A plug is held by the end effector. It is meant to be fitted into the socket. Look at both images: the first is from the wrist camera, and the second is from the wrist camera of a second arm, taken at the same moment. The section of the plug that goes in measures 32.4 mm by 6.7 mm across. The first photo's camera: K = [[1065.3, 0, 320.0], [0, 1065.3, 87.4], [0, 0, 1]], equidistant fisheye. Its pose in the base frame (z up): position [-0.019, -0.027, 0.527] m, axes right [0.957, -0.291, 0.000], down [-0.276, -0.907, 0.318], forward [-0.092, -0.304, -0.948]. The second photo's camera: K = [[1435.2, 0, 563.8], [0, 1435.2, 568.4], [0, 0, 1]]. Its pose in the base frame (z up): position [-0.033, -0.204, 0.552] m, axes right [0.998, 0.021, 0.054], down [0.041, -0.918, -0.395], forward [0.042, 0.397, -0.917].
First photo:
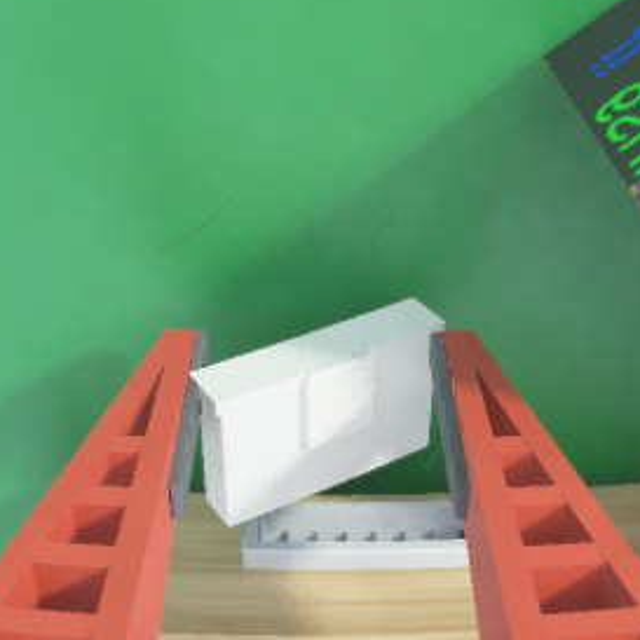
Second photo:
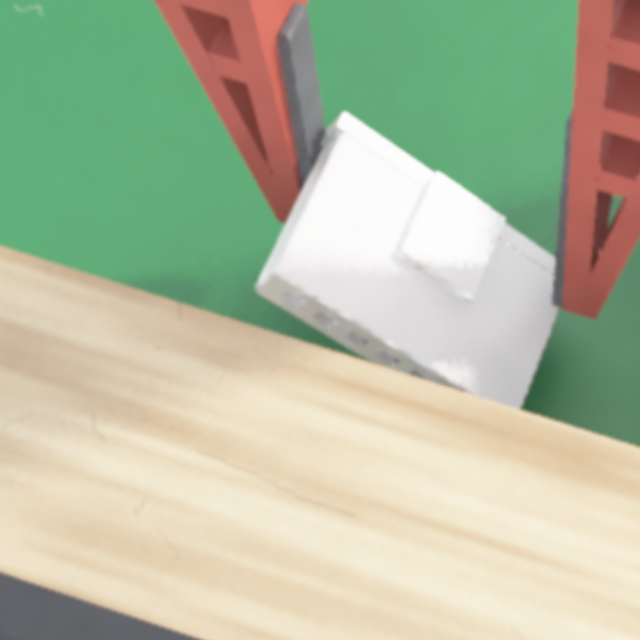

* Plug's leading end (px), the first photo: (321, 473)
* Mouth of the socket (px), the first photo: (374, 525)
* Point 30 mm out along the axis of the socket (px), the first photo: (380, 350)
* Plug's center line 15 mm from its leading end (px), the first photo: (321, 388)
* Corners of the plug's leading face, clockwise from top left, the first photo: (205, 499), (402, 421), (429, 446), (228, 528)
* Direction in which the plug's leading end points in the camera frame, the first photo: [0.00, 0.93, 0.36]
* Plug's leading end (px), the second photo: (388, 358)
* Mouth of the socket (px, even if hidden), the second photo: (422, 436)
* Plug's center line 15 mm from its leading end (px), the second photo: (434, 252)
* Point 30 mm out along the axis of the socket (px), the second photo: (512, 225)
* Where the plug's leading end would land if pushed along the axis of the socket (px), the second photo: (359, 421)
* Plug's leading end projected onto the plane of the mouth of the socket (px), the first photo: (320, 519)
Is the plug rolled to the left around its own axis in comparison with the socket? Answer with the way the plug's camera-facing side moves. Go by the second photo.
No
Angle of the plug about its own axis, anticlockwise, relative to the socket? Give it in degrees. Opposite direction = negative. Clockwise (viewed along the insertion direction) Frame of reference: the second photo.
31.8
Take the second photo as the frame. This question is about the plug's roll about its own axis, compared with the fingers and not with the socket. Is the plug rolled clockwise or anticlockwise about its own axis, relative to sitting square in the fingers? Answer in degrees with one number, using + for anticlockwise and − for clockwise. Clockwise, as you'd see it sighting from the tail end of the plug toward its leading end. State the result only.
31.8
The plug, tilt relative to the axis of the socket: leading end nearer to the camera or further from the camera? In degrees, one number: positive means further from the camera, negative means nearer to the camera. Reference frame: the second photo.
2.3
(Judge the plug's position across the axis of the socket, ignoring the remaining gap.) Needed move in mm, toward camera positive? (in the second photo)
3.1 mm
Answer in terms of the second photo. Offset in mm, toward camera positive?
-3.1 mm
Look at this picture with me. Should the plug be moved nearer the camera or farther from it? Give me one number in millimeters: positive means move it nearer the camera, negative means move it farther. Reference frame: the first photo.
+1.1 mm
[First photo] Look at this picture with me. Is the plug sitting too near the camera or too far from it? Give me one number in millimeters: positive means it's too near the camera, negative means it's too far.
-1.1 mm
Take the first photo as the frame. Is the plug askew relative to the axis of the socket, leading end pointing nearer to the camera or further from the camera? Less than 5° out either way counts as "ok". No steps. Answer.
ok
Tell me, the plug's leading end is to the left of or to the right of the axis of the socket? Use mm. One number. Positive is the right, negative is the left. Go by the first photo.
-7.5
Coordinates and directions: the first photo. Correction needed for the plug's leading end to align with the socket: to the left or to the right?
Right
